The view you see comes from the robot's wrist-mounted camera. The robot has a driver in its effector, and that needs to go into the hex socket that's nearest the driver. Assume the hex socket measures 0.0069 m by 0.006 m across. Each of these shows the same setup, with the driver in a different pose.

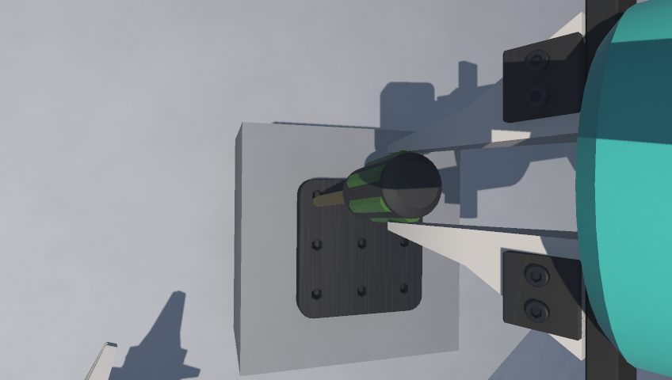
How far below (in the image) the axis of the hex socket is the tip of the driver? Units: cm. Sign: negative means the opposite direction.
0.3
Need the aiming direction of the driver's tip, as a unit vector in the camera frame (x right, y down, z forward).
[-0.29, 0.07, 0.96]

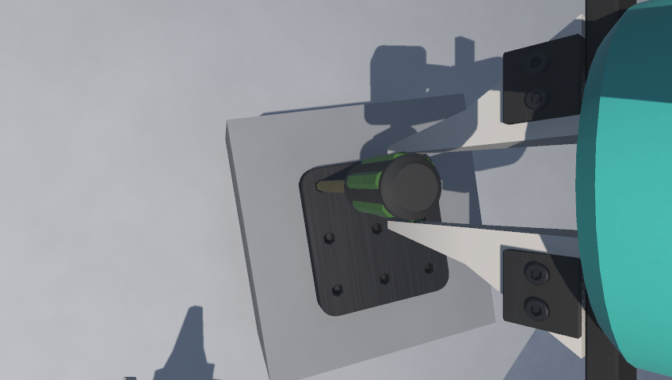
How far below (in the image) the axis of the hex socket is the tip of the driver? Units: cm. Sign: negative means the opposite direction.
0.0
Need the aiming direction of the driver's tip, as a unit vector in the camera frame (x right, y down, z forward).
[-0.27, -0.01, 0.96]

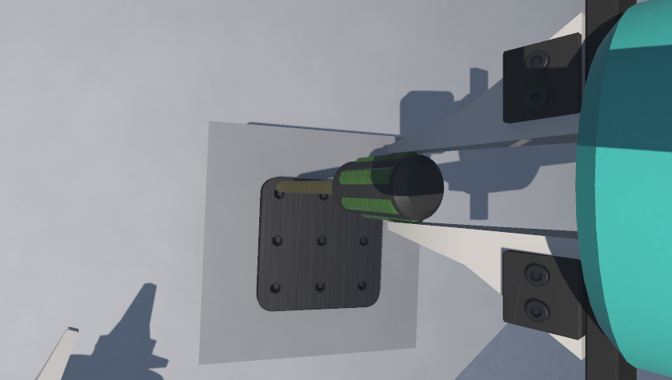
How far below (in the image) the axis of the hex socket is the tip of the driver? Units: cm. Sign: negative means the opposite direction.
-0.4
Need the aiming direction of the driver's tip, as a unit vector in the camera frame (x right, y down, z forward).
[-0.48, -0.01, 0.88]

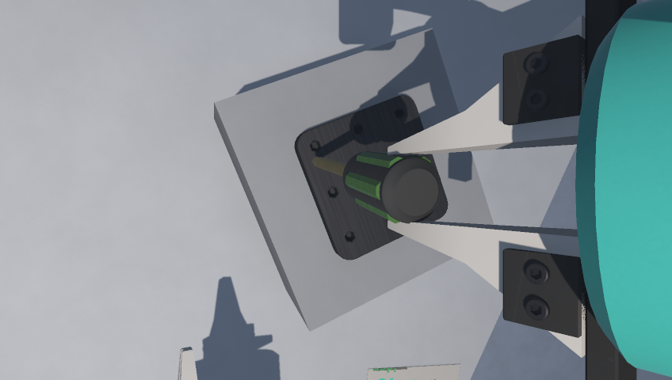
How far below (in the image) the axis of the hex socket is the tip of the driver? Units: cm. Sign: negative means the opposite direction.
1.0
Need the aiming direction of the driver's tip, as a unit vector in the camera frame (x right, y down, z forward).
[-0.29, -0.14, 0.95]

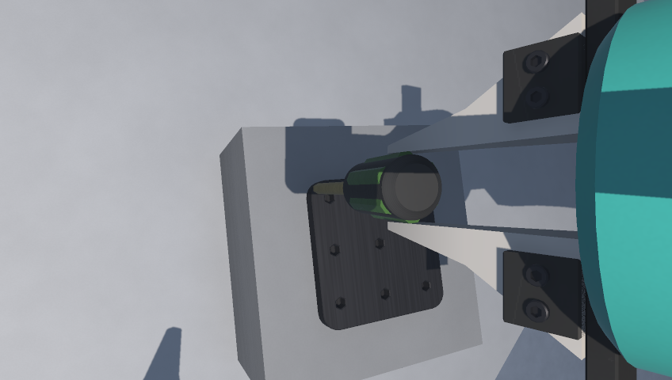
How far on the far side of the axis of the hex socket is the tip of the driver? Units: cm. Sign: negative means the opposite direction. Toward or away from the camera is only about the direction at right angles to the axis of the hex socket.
-0.8
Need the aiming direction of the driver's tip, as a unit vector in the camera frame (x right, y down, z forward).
[-0.28, 0.00, 0.96]

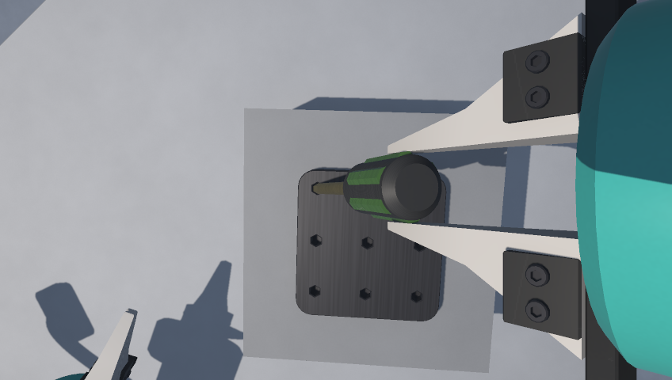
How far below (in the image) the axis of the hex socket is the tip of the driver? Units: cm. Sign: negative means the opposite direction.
0.0
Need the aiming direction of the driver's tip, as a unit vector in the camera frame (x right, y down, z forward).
[-0.28, 0.00, 0.96]

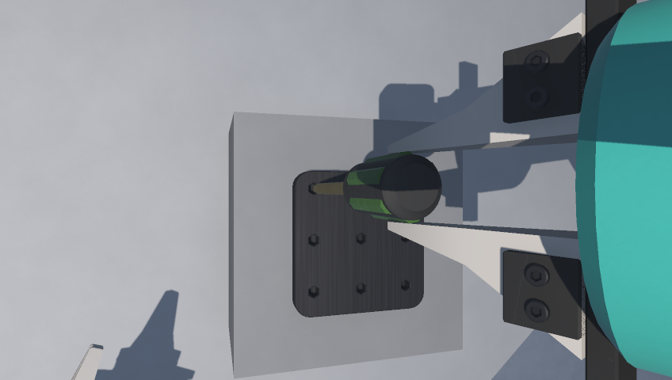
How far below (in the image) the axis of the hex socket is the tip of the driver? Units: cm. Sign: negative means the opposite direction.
0.0
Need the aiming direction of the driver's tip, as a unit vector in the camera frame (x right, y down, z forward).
[-0.28, 0.00, 0.96]

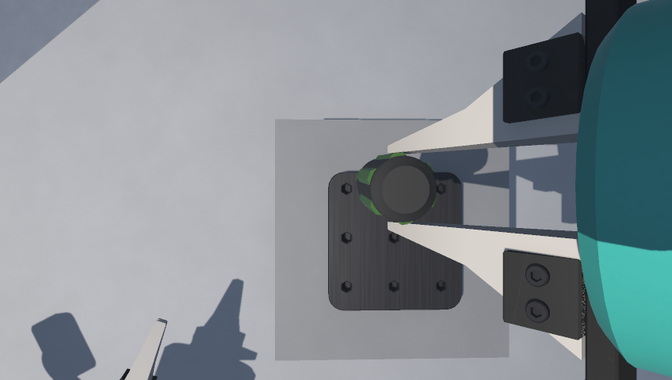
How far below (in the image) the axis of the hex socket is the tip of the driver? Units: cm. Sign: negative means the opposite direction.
-0.7
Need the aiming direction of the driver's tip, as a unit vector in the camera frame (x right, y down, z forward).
[-0.06, -0.06, 1.00]
